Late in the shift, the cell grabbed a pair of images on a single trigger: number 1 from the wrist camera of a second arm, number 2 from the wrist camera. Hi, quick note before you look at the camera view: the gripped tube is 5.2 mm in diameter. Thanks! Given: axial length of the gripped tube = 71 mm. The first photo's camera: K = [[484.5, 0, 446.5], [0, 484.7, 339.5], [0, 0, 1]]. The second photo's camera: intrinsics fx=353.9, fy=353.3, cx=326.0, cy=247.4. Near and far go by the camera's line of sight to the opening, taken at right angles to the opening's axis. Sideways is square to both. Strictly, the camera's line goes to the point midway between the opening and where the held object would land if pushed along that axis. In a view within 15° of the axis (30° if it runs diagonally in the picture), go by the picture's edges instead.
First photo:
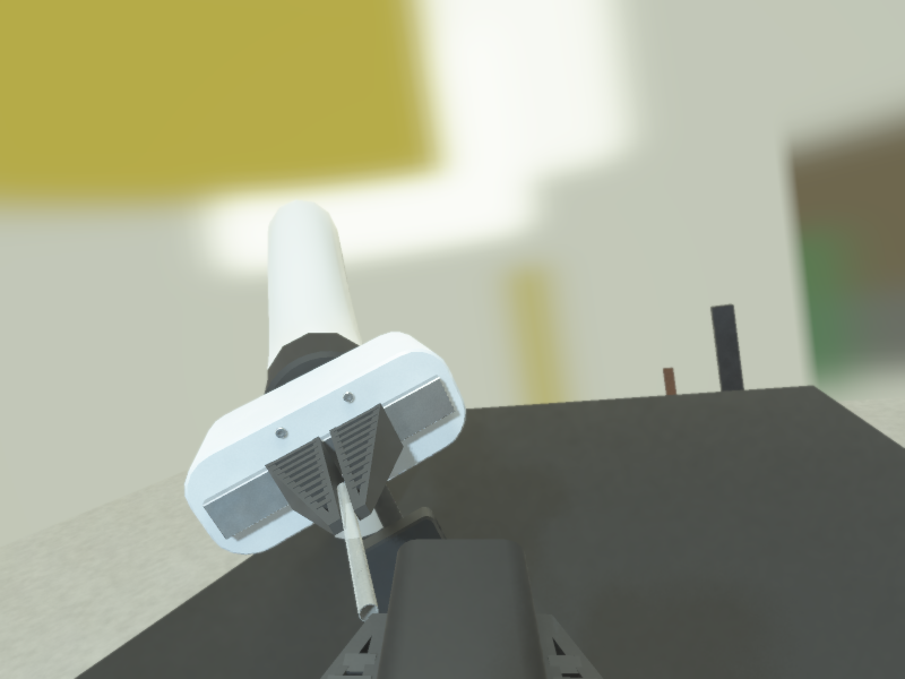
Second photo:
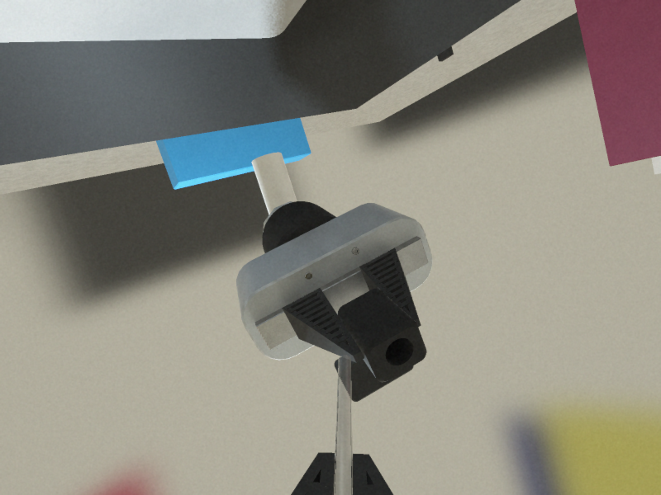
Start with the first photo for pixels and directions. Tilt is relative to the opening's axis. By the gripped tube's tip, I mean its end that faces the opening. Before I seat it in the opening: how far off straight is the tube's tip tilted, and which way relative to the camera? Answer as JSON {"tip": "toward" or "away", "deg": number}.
{"tip": "toward", "deg": 10}
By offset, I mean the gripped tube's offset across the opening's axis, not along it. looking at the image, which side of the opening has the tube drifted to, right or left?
left
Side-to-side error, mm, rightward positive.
-22.5 mm
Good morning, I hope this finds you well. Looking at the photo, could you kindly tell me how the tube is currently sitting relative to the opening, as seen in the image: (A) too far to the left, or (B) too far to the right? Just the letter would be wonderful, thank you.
A
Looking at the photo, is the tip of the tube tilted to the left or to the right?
To the right.
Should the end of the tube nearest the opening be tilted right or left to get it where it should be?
left
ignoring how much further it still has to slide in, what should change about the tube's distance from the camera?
make it closer
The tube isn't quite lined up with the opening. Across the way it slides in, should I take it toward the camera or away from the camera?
toward
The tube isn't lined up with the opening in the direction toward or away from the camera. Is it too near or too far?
Too far
